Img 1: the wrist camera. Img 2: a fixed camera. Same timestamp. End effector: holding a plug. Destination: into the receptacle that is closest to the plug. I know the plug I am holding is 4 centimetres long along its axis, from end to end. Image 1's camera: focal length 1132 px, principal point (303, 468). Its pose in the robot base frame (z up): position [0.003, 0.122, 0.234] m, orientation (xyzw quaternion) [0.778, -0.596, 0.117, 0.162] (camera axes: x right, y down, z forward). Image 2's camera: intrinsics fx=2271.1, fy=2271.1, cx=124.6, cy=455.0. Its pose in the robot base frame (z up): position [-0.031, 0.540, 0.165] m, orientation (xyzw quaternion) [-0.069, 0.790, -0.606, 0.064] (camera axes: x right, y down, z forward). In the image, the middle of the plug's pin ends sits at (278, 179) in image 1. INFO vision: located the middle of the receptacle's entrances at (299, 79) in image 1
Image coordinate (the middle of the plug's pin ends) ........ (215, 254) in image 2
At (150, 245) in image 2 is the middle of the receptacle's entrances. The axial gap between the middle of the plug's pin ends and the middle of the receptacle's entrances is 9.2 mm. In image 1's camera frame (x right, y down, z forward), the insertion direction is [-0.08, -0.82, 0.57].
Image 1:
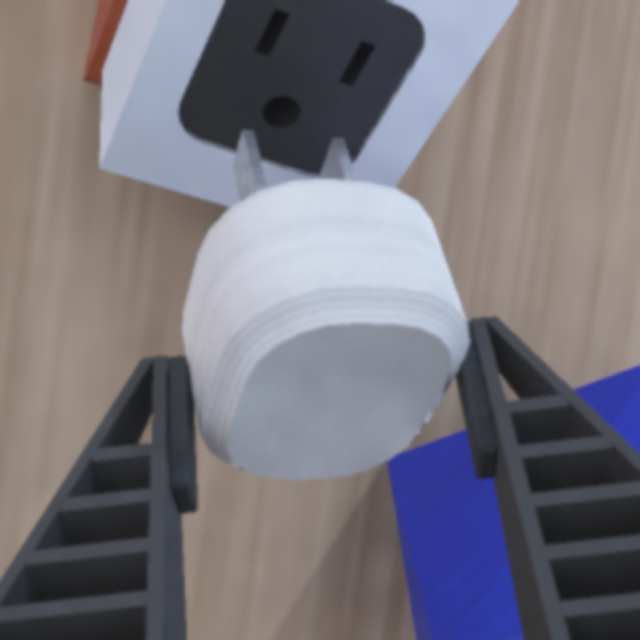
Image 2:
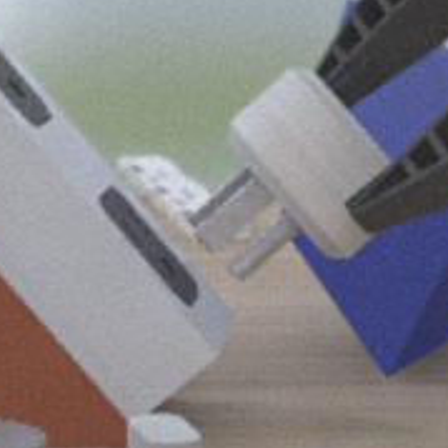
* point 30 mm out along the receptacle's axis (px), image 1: (318, 232)
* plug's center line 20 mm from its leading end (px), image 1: (305, 285)
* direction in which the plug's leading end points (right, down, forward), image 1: [-0.19, -0.83, 0.53]
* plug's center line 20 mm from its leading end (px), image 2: (287, 191)
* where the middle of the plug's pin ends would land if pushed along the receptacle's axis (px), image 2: (182, 281)
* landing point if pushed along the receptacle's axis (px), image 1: (274, 136)

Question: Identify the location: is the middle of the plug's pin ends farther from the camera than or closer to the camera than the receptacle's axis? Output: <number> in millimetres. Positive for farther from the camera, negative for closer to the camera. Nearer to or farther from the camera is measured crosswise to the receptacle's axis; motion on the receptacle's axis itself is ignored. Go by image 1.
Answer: 9.2

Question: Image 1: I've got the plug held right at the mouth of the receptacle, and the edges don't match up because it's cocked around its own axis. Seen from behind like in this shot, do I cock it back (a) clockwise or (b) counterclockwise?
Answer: a

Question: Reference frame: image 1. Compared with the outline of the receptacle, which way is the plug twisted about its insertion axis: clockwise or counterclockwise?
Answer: It's twisted counterclockwise.

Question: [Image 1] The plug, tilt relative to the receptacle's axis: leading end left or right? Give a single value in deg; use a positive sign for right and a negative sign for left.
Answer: -6

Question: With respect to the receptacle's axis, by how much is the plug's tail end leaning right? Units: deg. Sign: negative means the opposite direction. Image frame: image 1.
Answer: 6

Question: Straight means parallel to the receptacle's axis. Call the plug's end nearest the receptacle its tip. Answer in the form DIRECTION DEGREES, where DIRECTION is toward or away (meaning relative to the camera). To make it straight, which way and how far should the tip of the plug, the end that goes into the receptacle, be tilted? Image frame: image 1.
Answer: away 3

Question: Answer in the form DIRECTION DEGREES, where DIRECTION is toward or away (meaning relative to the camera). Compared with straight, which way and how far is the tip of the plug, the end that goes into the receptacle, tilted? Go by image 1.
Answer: toward 3

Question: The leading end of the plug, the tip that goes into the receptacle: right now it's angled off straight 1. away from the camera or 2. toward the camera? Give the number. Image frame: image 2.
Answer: 2

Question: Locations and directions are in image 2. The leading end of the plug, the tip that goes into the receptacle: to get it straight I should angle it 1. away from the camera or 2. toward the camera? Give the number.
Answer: 1

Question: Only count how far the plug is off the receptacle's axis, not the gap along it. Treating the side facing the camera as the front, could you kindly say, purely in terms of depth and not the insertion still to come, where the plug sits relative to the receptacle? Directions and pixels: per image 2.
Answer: Behind it

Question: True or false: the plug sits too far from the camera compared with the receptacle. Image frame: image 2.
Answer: True
